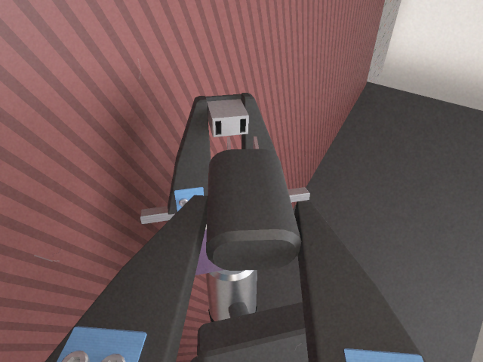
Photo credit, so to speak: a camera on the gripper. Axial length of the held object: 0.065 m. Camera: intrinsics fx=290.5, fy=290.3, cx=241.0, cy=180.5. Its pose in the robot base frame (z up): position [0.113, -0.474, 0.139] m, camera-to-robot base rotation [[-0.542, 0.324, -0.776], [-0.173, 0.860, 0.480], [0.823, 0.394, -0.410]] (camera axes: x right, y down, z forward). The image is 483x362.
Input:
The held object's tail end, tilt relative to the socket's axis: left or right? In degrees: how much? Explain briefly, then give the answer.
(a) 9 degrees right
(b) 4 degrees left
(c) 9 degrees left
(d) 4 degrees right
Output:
Tip at (241, 141)
50 mm back along its center line: (250, 221)
If it were straight, that would be at (272, 216)
The difference has a component of 22.1 px left
At about 2.79 px/mm, that's 22.1 / 2.79 = 7.9 mm
Its tail end leans asin(7.9 / 50) = 9° that way, so its tip points right
=> c
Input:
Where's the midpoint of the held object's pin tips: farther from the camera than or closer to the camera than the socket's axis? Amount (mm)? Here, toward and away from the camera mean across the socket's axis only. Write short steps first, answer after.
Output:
Tip at (241, 141), socket at (230, 126)
Gap along the axis ≈ 11.5 mm
Pushed straight in, it lands at (236, 129)
Its miss has a component of 5.1 px farther from the camera
Scale that way ≈ 1.68 px/mm
Offset = 5.1 / 1.68 = 3.0 mm
=> farther, 3.0 mm
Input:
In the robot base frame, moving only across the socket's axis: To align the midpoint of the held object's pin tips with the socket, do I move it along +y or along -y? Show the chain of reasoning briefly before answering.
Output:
Move right ≈ -2.3 mm, along [-0.59, -0.50, 0.63]
Move farther from the camera ≈ -3.0 mm, along [-0.47, 0.85, 0.24]
y: -2.3 × -0.5 + -3.0 × 0.85 = -1.4 mm
=> -y
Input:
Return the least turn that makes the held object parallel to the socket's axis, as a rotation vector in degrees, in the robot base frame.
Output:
[3, -9, -1]
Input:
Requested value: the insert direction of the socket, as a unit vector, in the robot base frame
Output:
[-0.66, -0.15, -0.74]
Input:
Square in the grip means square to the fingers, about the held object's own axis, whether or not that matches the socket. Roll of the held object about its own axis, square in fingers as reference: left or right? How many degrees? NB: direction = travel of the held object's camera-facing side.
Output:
0 degrees
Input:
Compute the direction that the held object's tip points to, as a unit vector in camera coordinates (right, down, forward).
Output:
[-0.06, -0.67, 0.74]
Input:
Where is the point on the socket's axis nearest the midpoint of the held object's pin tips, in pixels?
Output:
(235, 138)
